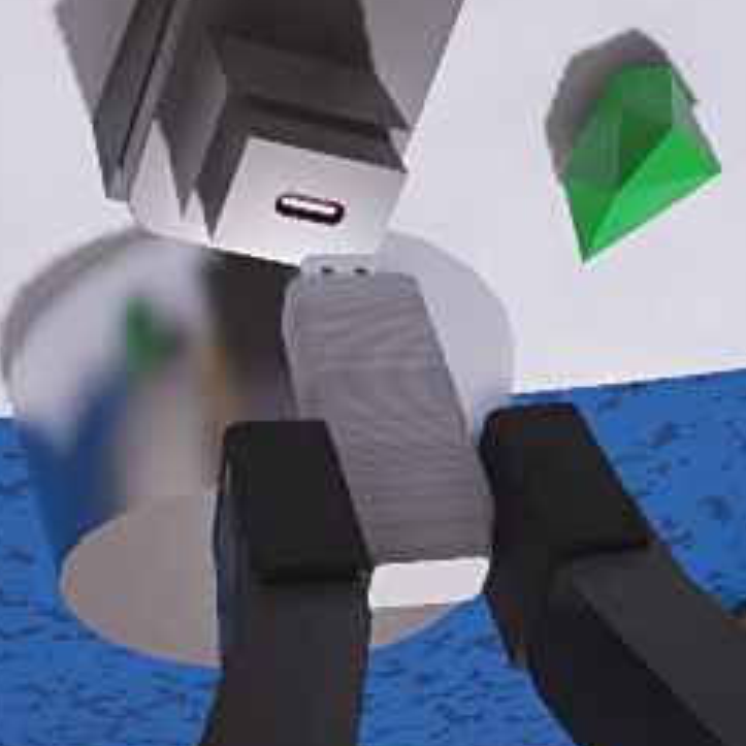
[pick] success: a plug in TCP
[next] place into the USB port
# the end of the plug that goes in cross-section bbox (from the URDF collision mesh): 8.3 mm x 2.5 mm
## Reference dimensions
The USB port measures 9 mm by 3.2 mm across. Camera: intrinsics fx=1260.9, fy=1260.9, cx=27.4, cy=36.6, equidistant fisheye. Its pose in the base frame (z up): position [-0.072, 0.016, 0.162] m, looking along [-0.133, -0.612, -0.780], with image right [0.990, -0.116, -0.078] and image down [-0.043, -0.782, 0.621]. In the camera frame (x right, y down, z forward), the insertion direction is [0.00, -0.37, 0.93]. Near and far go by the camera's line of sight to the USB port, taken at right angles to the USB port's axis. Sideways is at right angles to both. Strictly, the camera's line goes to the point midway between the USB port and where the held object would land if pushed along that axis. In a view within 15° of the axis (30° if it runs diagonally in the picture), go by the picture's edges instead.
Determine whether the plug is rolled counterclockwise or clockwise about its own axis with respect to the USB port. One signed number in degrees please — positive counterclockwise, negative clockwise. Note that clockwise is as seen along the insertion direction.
14
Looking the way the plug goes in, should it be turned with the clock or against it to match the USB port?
With it
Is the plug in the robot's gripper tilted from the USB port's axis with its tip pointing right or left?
Right
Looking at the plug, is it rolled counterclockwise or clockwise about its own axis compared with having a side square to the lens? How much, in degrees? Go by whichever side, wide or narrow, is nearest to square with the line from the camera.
21° clockwise
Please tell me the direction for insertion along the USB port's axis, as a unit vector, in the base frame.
[-0.10, -0.28, -0.95]
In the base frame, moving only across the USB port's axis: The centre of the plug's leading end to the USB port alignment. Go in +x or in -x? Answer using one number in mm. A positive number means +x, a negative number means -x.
-0.2
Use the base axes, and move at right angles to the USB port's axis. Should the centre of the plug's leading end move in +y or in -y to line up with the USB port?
-y
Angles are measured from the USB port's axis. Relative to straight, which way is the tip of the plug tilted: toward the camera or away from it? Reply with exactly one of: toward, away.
toward
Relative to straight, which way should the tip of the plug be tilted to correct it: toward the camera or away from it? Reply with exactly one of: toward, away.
away
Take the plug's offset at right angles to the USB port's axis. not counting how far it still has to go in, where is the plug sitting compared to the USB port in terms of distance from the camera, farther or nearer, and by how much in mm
nearer, 1.2 mm
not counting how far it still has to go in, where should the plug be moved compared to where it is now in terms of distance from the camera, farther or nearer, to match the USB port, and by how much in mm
farther, 1.2 mm
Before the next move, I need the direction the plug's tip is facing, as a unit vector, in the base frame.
[-0.08, -0.19, -0.98]
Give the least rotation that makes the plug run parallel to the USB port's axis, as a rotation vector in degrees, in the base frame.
[-5, 2, 0]
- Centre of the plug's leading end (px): (337, 261)
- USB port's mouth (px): (310, 209)
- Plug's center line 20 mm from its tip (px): (373, 386)
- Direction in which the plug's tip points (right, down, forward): [0.02, -0.45, 0.89]
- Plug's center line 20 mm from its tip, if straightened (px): (379, 371)
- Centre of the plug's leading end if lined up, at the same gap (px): (334, 272)
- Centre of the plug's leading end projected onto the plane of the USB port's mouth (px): (312, 198)
